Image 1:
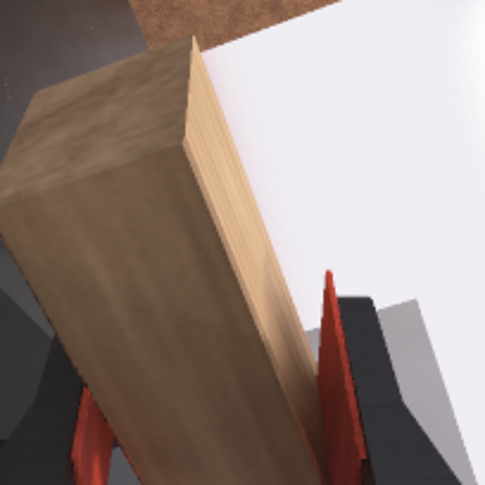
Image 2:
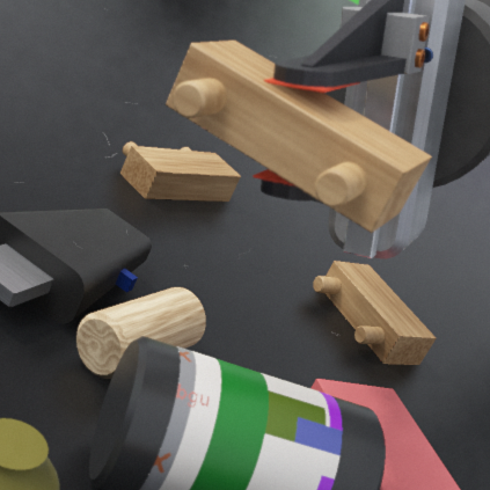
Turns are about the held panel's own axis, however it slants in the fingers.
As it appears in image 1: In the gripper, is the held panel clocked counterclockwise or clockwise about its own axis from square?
Counterclockwise

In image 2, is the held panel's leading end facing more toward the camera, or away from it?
Toward
